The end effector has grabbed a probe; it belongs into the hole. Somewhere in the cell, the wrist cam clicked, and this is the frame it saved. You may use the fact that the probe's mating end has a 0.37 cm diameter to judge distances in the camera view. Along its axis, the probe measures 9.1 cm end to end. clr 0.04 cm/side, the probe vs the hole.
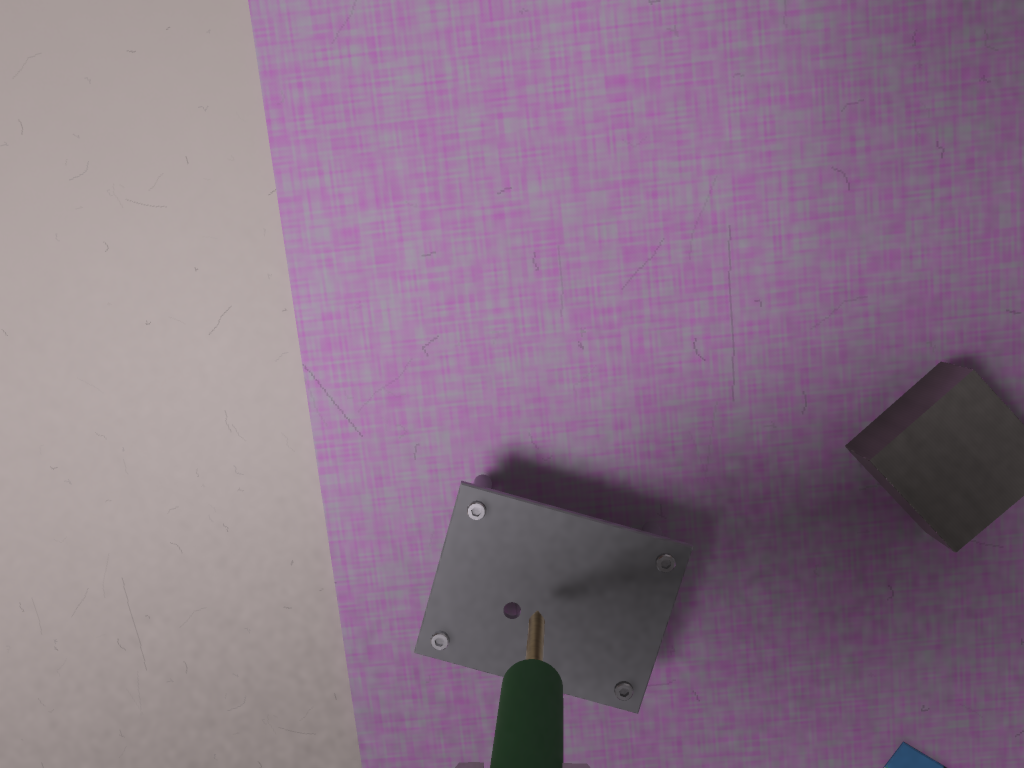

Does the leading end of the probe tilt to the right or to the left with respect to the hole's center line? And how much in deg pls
2 degrees right
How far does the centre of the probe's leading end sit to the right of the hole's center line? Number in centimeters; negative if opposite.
+0.6
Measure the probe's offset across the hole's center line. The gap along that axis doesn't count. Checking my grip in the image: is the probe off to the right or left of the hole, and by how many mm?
Right, 6 mm
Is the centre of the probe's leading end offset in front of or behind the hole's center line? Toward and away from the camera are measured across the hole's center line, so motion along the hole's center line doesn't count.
In front
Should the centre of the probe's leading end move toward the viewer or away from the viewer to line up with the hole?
Away
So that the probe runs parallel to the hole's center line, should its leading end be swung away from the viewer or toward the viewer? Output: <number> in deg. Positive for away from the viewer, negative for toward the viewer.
-1
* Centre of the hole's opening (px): [512, 610]
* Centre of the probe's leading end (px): [537, 611]
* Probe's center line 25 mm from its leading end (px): [534, 663]
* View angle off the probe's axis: 24 degrees
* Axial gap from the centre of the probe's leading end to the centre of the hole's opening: 0.7 cm
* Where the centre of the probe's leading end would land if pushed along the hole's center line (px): [537, 598]
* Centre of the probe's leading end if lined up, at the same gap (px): [511, 623]
